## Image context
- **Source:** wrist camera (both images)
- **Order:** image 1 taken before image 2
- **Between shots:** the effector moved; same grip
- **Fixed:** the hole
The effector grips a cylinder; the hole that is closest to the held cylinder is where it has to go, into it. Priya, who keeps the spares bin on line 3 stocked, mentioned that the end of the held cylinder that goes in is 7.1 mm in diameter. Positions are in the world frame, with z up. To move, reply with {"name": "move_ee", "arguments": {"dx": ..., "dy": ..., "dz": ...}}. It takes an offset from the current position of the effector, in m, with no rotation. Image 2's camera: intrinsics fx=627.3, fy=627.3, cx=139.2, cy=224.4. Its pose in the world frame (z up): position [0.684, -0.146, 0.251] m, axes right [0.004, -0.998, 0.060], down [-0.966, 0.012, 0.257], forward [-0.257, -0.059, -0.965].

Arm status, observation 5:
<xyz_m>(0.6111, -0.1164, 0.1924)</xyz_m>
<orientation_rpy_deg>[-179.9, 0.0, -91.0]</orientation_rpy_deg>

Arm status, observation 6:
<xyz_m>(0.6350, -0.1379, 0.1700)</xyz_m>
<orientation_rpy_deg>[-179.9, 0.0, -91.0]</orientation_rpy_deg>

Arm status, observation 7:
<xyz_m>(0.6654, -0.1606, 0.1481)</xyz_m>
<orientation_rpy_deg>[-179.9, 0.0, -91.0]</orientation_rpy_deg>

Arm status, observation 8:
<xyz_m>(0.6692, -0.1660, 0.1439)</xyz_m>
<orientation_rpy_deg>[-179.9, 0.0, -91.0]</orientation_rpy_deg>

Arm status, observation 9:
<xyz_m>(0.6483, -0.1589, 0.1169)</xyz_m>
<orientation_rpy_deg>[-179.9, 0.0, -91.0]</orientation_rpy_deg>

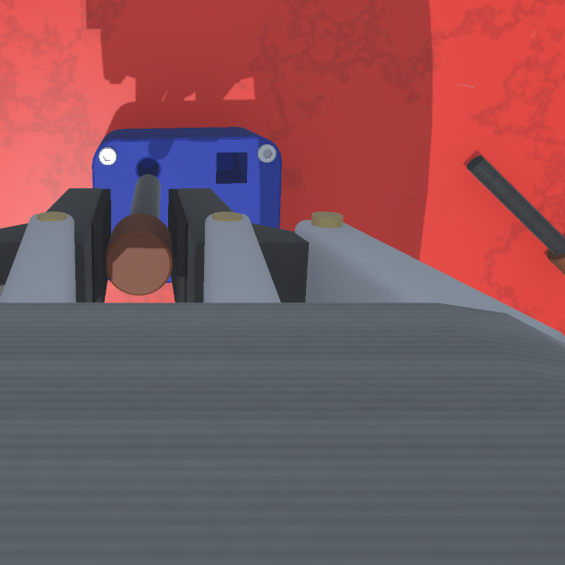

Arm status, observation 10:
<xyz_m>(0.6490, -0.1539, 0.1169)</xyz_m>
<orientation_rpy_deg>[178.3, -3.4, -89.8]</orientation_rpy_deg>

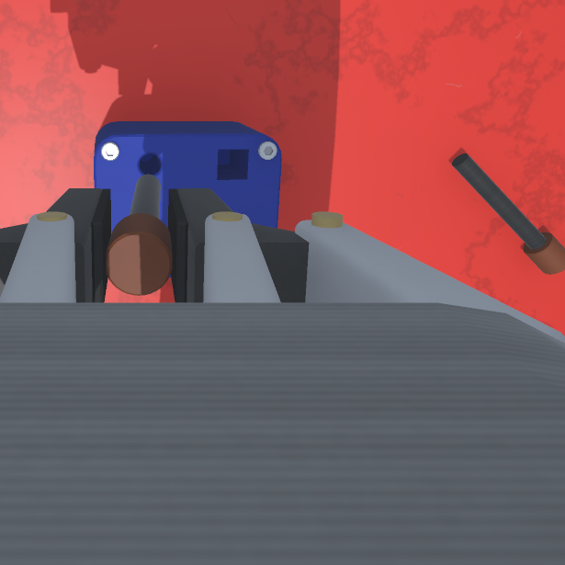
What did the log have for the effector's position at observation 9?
(0.6483, -0.1589, 0.1169)

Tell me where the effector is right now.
(0.6490, -0.1539, 0.1169)

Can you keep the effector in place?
{"name": "move_ee", "arguments": {"dx": 0.0000, "dy": 0.0000, "dz": 0.0000}}
